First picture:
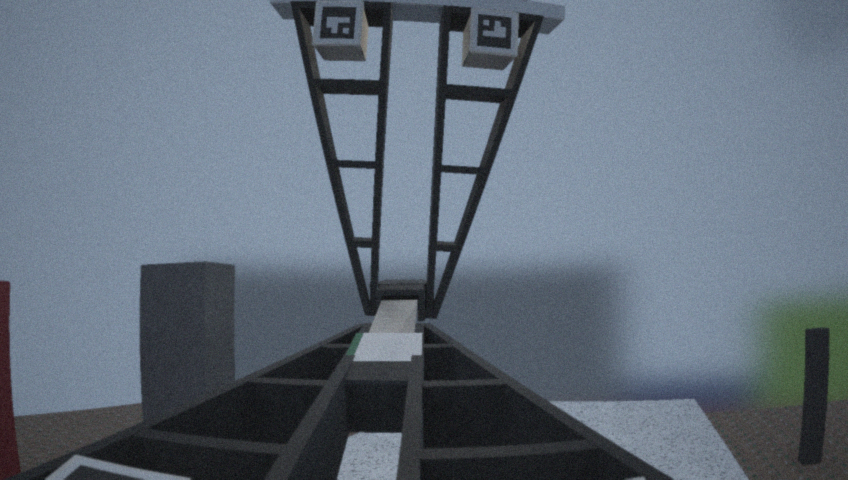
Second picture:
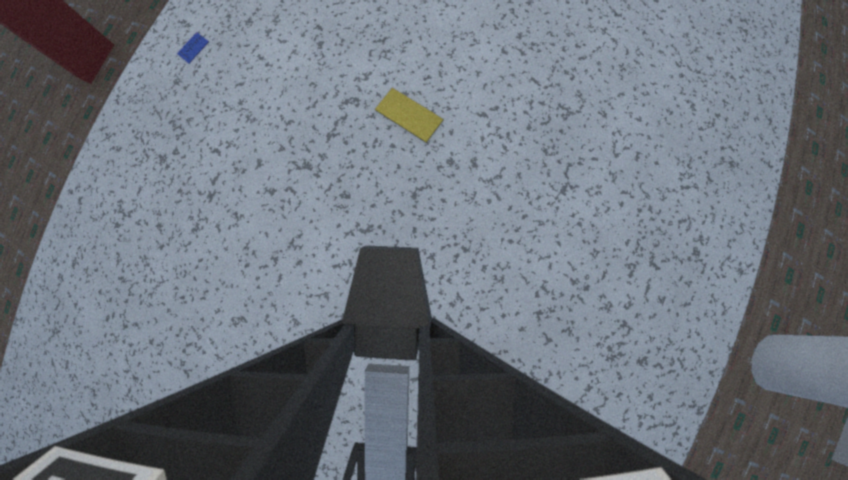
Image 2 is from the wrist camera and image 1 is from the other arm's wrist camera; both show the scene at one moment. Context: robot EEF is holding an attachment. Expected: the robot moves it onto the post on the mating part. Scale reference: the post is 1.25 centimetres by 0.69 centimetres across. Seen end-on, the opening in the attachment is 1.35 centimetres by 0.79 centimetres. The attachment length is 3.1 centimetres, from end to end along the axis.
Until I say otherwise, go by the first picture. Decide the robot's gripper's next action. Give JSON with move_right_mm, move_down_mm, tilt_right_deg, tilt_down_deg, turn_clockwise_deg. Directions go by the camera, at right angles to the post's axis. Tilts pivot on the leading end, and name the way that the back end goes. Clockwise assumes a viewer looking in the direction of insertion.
{"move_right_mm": 0.0, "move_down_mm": 0.1, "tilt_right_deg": 0, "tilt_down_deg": 0, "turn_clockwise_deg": 0}
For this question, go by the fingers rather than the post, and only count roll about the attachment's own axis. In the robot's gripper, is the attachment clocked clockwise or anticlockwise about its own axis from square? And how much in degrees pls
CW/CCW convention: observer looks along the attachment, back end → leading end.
4° clockwise
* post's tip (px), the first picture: [399, 309]
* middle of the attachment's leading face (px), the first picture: [400, 305]
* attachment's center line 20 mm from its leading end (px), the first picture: [403, 294]
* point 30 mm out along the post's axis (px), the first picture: [403, 291]
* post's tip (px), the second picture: [387, 368]
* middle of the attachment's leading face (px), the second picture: [387, 352]
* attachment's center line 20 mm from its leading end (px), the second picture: [388, 285]
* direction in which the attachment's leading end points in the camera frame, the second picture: [-0.03, 0.99, 0.10]
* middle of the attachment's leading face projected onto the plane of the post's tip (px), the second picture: [387, 368]
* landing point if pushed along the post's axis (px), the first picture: [399, 309]
